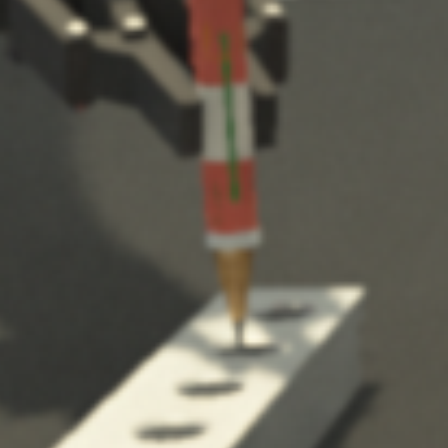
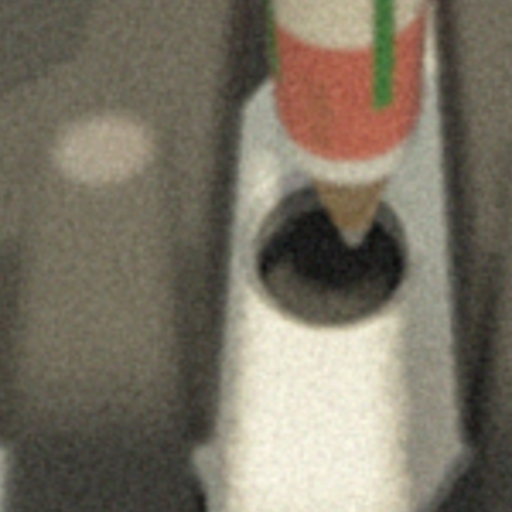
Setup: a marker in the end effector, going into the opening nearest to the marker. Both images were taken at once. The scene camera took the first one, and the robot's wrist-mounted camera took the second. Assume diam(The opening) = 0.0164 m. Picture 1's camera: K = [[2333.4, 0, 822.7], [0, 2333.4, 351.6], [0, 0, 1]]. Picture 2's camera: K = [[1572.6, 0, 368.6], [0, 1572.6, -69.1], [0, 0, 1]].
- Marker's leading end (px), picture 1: [240, 344]
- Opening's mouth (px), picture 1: [248, 346]
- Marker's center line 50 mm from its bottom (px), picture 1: [227, 158]
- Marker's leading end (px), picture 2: [353, 240]
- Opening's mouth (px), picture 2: [331, 245]
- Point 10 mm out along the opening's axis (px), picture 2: [331, 202]
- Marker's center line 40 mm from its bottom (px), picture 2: [347, 44]
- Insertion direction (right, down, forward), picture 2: [-0.02, 0.59, 0.81]
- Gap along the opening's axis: 1 mm
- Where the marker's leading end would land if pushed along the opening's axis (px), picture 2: [353, 244]
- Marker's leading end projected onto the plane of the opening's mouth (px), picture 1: [240, 348]

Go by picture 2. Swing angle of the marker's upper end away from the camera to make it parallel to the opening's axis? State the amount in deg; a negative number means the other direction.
2

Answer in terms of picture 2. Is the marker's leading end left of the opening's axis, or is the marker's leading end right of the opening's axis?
Right

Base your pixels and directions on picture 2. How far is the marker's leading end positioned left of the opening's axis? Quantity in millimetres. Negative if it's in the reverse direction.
-2

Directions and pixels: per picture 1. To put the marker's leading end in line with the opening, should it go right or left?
Right

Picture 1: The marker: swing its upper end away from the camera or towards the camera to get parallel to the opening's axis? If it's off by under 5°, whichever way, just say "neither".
neither

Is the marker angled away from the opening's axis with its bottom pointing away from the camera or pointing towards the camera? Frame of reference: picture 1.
Towards

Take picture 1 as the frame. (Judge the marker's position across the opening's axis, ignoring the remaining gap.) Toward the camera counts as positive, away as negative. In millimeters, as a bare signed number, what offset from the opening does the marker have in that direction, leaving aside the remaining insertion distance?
1
